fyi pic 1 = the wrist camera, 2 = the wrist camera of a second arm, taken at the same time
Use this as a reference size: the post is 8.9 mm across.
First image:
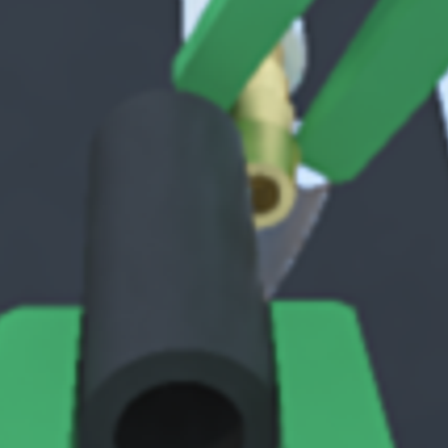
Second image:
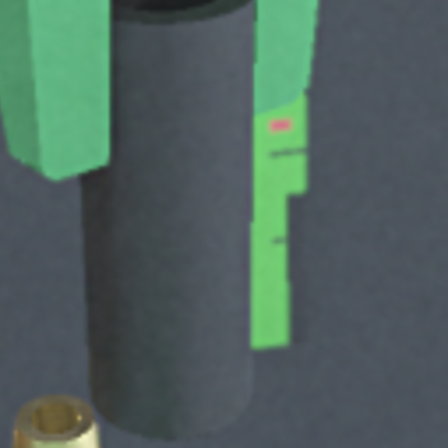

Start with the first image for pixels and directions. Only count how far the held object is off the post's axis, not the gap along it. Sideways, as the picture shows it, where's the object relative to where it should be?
Too far left
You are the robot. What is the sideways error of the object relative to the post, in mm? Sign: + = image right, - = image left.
-8.3 mm
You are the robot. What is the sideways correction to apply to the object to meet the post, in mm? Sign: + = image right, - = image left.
+8.3 mm
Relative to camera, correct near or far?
Far
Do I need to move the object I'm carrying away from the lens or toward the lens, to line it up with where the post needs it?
I need to move it away from the lens.
